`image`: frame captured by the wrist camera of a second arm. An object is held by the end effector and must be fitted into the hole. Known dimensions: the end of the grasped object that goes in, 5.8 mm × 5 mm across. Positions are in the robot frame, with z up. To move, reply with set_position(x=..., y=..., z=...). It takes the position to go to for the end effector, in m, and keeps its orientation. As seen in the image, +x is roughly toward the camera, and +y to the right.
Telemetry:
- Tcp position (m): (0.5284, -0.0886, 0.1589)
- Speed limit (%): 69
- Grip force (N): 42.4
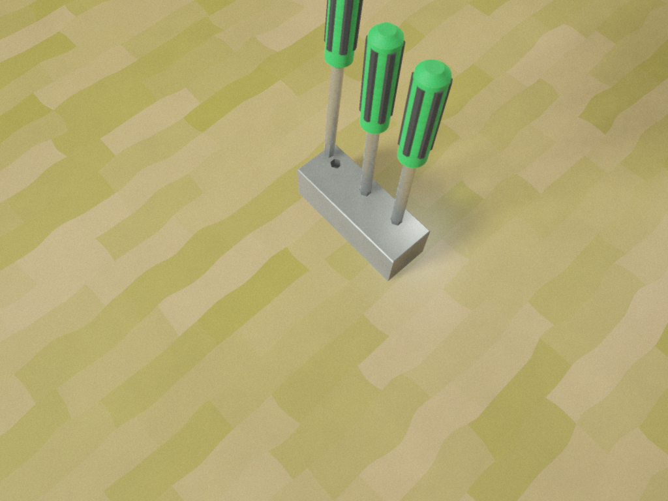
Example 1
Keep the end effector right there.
set_position(x=0.5284, y=-0.0886, z=0.1589)
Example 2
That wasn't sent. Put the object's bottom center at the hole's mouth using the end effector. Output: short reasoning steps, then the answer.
Now at (0.5284, -0.0886, 0.1589)
Move by (0.0038, 0.0044, -0.0023)
x: 0.5284 + 0.0038 = 0.5322
y: -0.0886 + 0.0044 = -0.0842
z: 0.1589 - 0.0023 = 0.1566
=> set_position(x=0.5322, y=-0.0842, z=0.1566)
